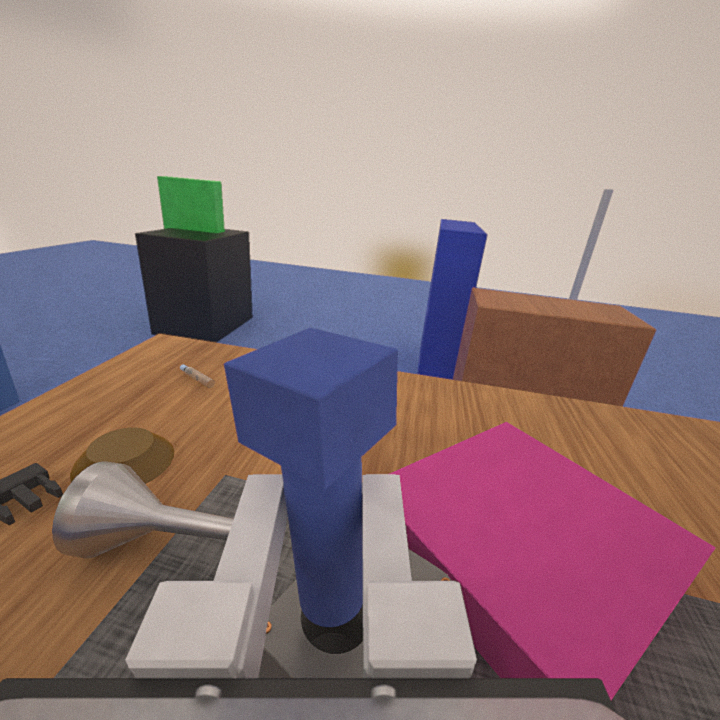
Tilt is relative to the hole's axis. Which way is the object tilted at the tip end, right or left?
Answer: Right

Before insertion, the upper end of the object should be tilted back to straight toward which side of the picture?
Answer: Right

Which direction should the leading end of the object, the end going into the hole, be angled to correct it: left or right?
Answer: left

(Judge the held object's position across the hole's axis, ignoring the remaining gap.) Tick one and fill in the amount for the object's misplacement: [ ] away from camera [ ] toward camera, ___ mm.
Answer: Toward camera, 1.5 mm

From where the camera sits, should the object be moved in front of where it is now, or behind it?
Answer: behind

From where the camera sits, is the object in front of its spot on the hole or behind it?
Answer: in front

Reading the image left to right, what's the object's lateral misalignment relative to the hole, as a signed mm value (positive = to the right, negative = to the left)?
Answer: -2.5 mm
